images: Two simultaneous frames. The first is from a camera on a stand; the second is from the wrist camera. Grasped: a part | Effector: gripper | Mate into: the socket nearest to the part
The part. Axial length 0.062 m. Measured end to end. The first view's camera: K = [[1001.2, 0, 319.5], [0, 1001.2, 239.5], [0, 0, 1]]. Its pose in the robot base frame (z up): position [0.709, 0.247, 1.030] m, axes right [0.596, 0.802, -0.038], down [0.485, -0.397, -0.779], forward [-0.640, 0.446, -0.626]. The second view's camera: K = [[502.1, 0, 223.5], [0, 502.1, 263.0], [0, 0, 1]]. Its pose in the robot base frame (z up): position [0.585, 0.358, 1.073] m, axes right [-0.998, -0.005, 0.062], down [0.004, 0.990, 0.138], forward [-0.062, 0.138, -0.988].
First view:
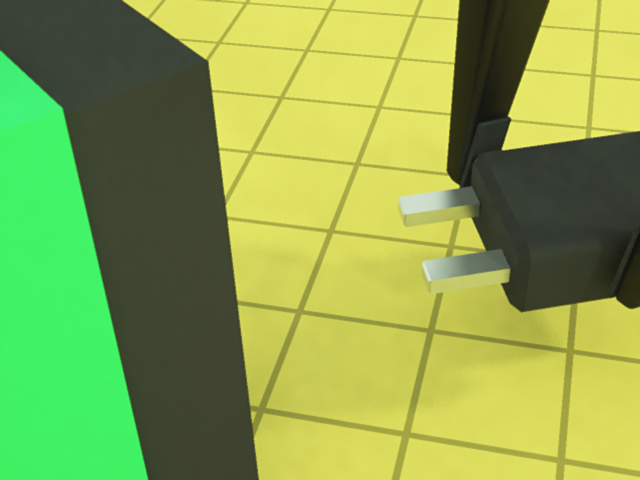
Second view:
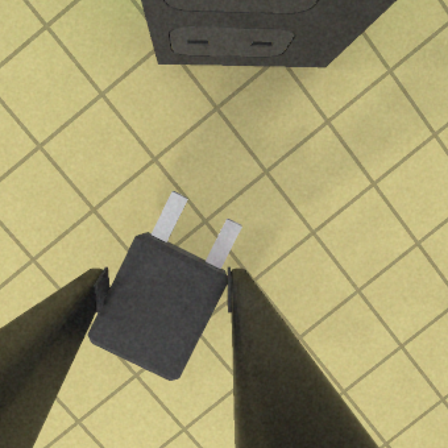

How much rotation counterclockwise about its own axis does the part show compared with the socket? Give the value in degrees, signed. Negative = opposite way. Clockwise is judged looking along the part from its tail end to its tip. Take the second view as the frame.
3

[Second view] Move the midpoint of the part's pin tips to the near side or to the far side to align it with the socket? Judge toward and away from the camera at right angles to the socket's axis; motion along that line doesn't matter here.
near side

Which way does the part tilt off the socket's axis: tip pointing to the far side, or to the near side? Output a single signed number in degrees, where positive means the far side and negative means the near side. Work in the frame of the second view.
2

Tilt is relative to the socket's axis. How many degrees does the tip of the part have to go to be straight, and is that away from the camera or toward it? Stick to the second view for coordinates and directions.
2°, toward the camera

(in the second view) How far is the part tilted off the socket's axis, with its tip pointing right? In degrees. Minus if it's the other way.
26

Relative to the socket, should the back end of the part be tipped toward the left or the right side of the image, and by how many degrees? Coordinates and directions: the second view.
Toward the right side, 26 degrees

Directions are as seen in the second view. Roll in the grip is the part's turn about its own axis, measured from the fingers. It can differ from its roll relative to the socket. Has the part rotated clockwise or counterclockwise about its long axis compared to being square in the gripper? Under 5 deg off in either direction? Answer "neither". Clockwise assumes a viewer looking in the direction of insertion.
neither

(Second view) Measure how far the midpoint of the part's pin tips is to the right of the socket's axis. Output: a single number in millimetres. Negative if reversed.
-8

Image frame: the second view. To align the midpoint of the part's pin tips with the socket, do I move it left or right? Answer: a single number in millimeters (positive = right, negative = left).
8

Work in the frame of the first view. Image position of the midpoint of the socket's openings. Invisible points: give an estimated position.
(175, 315)

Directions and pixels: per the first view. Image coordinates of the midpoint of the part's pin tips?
(412, 243)

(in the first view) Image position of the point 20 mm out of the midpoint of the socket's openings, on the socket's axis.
(258, 274)

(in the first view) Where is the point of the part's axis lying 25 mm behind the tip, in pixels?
(520, 227)

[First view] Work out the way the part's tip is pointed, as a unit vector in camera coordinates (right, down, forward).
[-0.98, 0.15, -0.11]

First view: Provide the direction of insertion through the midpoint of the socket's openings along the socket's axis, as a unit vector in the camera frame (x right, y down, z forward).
[-0.80, 0.40, -0.45]

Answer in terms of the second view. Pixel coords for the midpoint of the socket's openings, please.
(230, 43)

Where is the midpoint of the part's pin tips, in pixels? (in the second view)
(207, 208)

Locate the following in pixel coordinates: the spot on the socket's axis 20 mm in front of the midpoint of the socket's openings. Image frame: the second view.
(229, 104)

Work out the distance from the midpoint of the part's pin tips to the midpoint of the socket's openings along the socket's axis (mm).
56

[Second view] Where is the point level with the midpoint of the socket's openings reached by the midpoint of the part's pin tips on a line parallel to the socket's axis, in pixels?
(208, 47)

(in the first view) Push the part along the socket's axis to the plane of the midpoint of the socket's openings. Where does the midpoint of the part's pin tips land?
(197, 356)

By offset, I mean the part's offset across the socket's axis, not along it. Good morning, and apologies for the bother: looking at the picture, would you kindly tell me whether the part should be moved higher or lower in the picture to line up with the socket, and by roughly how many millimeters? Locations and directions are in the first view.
Higher, by 9 mm
